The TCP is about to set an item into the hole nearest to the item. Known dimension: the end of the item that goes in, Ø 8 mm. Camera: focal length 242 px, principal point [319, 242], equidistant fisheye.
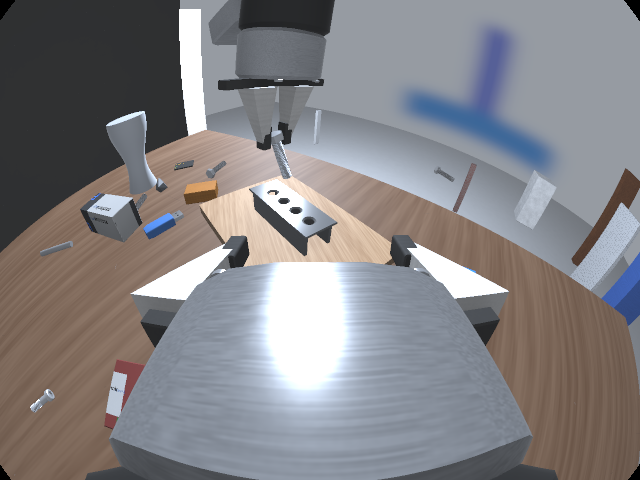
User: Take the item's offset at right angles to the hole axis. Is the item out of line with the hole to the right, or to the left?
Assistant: right
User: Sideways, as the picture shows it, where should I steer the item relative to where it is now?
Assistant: Further left
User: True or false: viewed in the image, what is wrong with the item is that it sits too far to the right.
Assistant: True
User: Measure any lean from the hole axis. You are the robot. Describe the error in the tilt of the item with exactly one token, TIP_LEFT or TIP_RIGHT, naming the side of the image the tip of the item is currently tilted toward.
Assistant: TIP_RIGHT
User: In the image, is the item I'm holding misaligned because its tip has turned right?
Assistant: Yes
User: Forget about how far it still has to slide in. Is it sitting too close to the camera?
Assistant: Yes
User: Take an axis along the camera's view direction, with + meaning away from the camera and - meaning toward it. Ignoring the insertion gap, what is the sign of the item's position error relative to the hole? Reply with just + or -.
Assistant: -
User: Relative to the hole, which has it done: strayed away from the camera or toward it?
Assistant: toward
